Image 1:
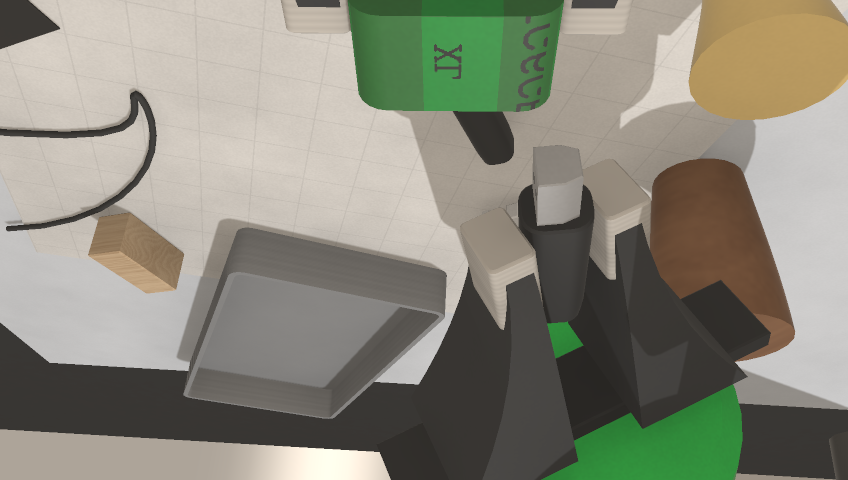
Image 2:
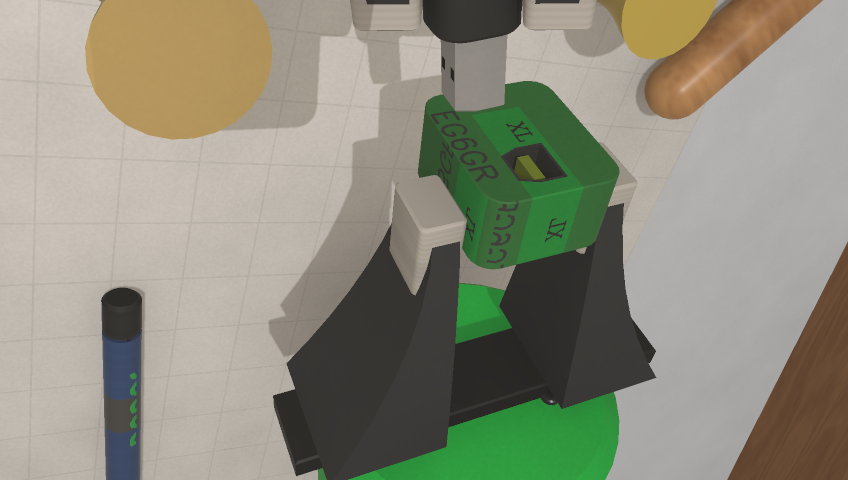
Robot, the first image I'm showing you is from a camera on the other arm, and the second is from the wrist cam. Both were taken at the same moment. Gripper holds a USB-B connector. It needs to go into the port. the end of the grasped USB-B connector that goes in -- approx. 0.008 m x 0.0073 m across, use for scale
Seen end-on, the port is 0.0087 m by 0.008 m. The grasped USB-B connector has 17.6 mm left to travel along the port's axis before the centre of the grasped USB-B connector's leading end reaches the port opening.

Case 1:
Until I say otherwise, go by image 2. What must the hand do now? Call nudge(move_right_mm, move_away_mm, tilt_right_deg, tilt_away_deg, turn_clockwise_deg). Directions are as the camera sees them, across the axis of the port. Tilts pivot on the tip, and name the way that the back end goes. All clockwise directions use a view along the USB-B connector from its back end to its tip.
nudge(11.8, 9.8, 7, -2, -3)
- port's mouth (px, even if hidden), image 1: (465, 72)
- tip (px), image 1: (558, 164)
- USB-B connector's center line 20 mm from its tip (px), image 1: (554, 229)
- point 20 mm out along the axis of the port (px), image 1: (462, 165)
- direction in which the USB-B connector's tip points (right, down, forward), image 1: [-0.12, -0.51, -0.85]
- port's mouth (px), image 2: (532, 163)
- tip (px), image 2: (470, 97)
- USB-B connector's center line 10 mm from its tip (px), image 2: (471, 36)
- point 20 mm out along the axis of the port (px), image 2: (556, 64)
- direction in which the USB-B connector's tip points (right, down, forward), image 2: [0.03, 0.74, 0.67]
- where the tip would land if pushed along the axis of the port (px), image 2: (456, 186)
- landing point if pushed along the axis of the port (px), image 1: (573, 80)
